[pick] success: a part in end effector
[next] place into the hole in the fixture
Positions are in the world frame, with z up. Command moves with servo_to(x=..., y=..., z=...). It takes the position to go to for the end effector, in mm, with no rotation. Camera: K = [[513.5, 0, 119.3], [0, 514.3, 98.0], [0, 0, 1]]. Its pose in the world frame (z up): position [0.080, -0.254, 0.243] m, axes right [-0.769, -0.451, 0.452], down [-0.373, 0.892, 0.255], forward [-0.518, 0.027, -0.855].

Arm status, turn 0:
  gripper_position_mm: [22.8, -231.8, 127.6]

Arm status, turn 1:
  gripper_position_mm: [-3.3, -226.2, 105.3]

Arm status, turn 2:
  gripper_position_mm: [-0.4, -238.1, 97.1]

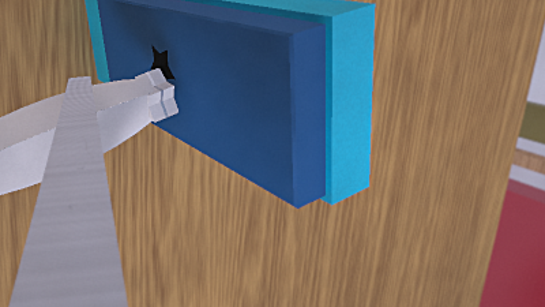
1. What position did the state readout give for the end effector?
[-0.4, -238.1, 97.1]
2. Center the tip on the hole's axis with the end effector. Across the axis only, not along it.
servo_to(x=3.2, y=-242.5, z=87.9)
